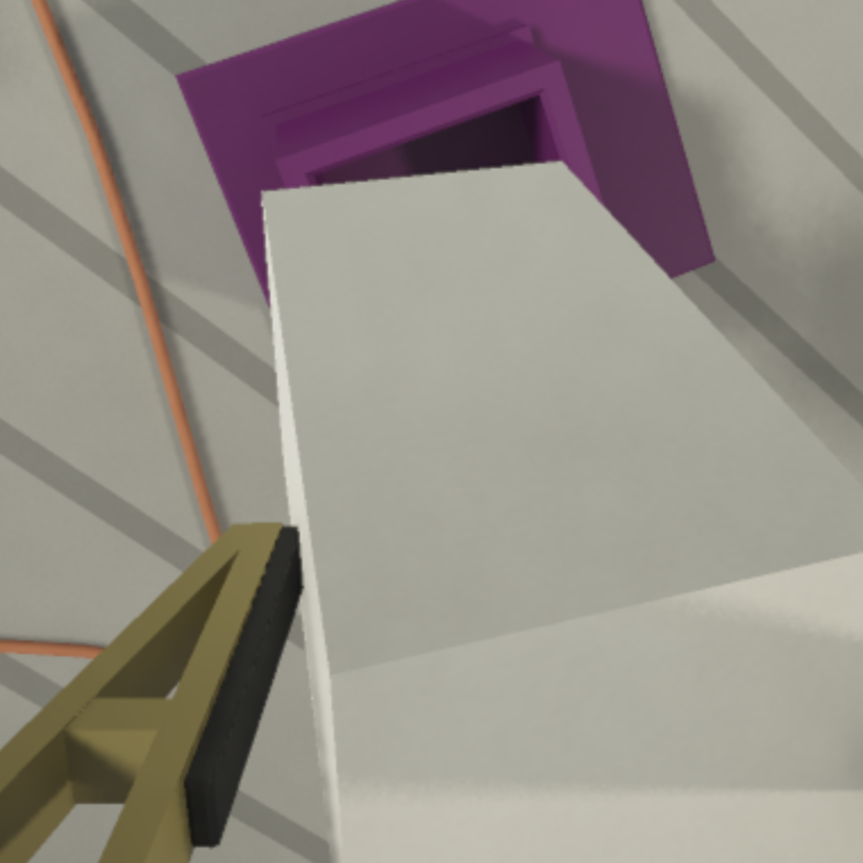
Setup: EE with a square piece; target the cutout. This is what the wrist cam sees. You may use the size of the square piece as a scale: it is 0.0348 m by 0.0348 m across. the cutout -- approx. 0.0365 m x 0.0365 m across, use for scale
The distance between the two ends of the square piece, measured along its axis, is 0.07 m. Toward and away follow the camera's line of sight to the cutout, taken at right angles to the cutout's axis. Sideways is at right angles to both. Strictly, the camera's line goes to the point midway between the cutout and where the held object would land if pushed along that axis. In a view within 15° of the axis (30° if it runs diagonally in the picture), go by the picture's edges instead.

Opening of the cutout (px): (466, 243)
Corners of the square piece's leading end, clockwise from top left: (261, 191), (561, 161), (559, 413), (283, 461)
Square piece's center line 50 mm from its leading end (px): (542, 605)
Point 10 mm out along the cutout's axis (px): (477, 263)
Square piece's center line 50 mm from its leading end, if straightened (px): (503, 548)
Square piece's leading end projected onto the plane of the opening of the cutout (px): (392, 224)

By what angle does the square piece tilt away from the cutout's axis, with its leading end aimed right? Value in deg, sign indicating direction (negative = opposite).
-1

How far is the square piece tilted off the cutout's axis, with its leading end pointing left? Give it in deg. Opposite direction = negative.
1

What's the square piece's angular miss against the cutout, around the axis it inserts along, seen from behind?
16 degrees clockwise

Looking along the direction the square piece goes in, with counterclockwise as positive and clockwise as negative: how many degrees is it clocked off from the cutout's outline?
-16°

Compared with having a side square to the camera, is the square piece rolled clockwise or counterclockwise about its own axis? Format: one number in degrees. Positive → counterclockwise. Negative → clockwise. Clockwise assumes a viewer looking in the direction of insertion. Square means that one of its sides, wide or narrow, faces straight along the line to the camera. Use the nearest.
-18

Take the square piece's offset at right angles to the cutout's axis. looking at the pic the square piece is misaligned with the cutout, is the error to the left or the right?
to the left

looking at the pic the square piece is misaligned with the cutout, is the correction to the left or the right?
to the right

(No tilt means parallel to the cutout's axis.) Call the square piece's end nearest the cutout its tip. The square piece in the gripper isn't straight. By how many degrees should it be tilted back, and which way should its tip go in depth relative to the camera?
7°, tip away from the camera

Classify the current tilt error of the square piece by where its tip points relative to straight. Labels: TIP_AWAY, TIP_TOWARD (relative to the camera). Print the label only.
TIP_TOWARD

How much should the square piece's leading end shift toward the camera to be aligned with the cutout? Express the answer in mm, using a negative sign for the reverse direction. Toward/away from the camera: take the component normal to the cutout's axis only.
-7.7

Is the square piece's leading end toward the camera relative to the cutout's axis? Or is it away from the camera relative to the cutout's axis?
Toward
